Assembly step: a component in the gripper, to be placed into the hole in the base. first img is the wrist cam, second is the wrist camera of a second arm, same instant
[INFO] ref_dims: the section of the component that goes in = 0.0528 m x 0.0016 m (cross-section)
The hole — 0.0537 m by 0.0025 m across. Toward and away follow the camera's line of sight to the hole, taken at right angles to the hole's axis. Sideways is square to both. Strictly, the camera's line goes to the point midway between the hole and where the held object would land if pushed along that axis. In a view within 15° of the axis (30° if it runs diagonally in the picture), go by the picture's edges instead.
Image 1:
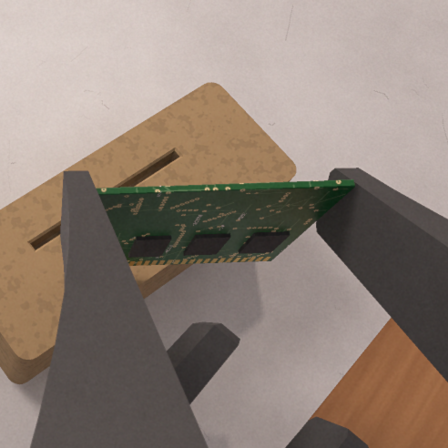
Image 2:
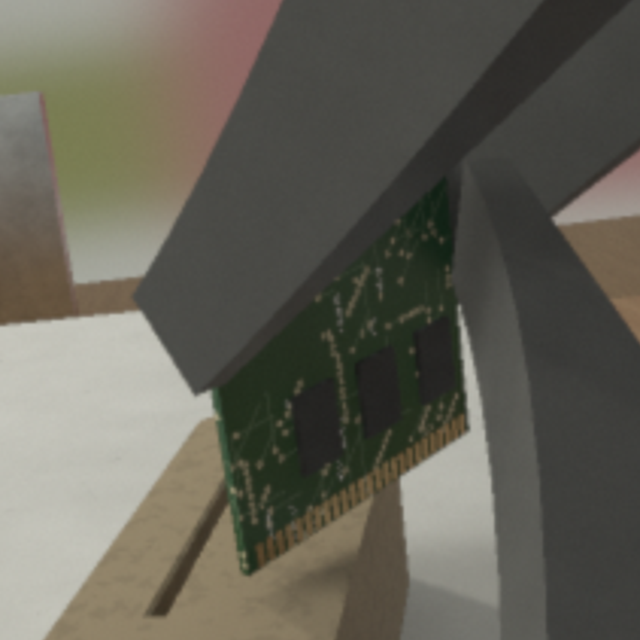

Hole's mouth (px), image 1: (108, 197)
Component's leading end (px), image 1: (173, 261)
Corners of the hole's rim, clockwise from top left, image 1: (30, 242), (175, 149), (180, 155), (35, 249)
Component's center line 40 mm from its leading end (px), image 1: (215, 199)
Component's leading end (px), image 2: (366, 497)
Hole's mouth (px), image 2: (204, 529)
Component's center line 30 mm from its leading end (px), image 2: (342, 313)
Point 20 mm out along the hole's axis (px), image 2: (187, 411)
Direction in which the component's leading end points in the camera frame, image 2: [0.14, 0.94, 0.32]
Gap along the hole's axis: 4.7 mm
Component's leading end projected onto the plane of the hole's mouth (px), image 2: (368, 525)
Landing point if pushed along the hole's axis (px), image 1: (168, 267)
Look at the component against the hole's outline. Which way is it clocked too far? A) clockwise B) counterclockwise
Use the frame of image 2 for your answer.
A
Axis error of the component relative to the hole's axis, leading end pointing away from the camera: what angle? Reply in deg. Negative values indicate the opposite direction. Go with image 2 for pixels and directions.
+4.0
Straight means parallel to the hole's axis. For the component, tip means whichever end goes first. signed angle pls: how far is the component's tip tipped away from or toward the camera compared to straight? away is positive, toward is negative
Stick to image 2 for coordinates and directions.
+4.0°
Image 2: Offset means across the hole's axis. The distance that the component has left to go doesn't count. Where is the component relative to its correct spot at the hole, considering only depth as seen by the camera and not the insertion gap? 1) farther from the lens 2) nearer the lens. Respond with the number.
2
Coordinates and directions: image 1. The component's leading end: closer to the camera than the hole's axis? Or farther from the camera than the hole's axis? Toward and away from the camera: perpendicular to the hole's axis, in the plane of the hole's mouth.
Closer
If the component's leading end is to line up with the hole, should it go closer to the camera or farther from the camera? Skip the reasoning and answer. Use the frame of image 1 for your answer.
Farther
